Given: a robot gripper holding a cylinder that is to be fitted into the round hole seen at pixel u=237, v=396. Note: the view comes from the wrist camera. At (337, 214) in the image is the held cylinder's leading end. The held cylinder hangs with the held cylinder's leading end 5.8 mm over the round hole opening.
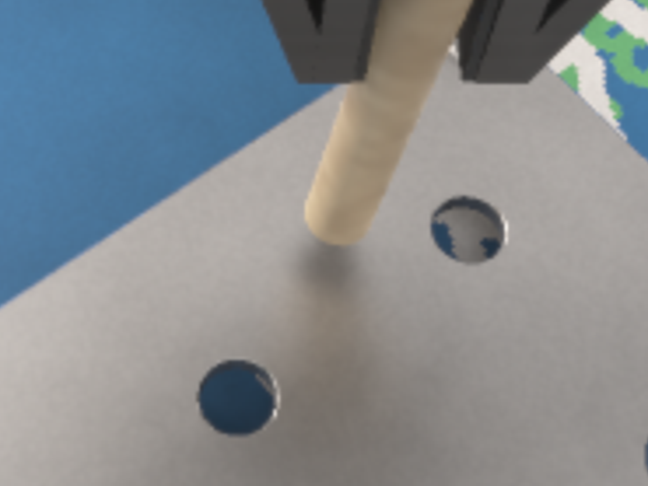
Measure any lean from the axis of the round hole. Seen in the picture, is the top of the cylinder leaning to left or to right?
right

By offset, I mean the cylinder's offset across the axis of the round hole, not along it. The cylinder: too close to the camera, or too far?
Too far

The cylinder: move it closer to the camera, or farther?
Closer

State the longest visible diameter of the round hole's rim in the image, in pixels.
79 px

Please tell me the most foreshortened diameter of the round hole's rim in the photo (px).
76 px

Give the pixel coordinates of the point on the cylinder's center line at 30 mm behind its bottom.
(404, 49)

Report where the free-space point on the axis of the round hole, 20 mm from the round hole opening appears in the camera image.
(244, 313)

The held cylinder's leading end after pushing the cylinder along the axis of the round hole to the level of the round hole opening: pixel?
(333, 240)
